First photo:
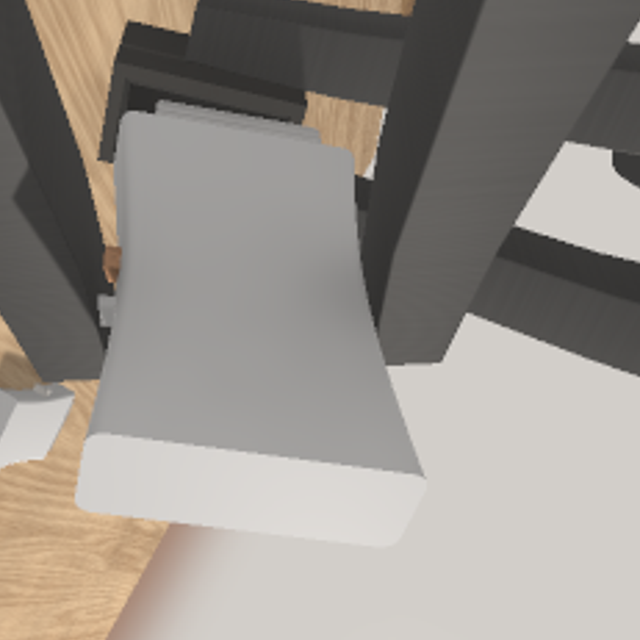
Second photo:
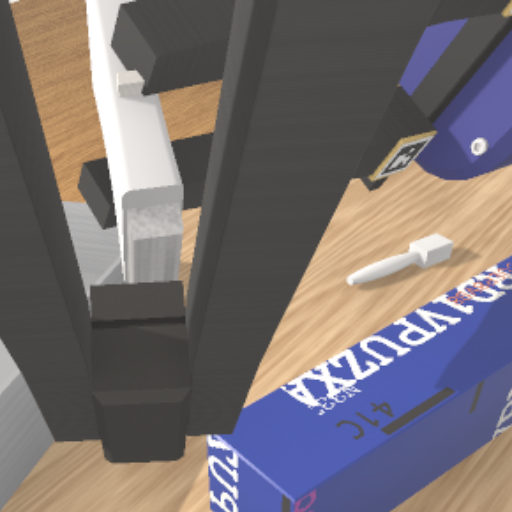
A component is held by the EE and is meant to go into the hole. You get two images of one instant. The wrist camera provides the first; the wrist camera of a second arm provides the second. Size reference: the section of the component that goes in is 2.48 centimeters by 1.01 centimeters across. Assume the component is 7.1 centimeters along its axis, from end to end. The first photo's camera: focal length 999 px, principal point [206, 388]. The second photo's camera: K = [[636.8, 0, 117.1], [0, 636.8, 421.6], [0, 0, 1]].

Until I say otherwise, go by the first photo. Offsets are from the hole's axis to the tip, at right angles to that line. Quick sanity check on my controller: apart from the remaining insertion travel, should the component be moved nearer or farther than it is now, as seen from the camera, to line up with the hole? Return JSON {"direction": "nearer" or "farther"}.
{"direction": "farther"}
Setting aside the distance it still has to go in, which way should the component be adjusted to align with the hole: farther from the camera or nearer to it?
Farther
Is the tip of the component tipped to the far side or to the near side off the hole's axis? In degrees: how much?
6° to the near side
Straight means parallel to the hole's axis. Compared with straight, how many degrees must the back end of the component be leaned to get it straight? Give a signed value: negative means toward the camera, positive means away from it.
-6°
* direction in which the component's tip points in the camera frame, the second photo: [0.13, 0.92, -0.36]
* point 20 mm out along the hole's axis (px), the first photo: [195, 186]
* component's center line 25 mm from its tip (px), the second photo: [139, 177]
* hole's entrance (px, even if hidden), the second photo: [138, 329]
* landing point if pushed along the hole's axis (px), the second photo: [159, 316]
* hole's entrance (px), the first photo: [200, 133]
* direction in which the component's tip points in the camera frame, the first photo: [-0.01, -0.68, 0.73]
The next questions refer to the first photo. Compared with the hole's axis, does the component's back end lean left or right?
right
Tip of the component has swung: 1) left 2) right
1
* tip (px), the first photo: [231, 142]
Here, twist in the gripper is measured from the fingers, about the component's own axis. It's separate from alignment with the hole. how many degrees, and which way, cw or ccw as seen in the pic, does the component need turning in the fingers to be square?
15° ccw
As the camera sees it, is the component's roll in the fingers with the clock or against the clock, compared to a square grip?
with the clock
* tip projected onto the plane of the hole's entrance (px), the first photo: [232, 115]
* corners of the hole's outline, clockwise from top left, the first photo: [130, 85], [283, 120], [266, 179], [119, 146]
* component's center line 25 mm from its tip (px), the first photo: [236, 234]
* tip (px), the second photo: [156, 272]
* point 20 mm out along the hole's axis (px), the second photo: [135, 252]
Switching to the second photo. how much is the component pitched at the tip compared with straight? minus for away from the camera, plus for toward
-4°
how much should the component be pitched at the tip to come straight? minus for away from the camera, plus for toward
+4°
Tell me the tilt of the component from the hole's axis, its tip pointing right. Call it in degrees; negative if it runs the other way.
6
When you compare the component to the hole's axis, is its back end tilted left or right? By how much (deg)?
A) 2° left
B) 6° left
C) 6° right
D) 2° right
B
